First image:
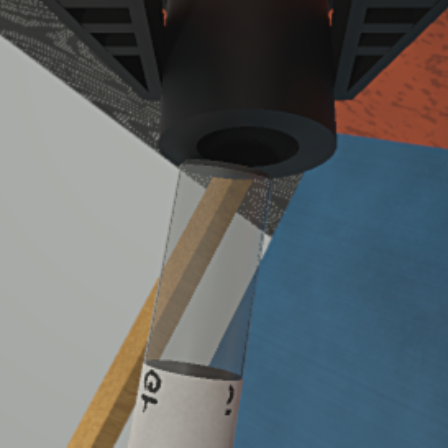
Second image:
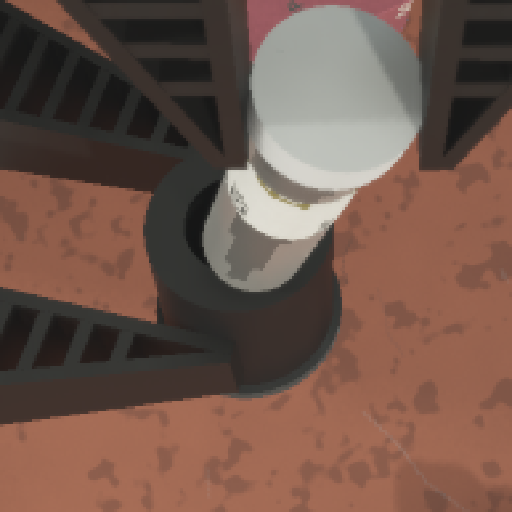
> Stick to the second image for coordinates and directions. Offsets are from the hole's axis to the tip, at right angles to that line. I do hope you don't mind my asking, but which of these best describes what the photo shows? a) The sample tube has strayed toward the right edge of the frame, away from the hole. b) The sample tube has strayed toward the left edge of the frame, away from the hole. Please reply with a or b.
a

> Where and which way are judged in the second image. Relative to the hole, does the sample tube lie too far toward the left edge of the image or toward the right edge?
It lies too far toward the right edge.

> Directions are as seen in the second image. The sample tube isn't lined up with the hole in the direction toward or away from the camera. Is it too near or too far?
Too near

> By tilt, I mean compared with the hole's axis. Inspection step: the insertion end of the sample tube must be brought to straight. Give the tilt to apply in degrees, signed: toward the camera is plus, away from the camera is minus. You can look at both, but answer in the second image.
14°

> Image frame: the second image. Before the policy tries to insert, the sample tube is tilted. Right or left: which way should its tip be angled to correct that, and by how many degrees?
Right, 9 degrees
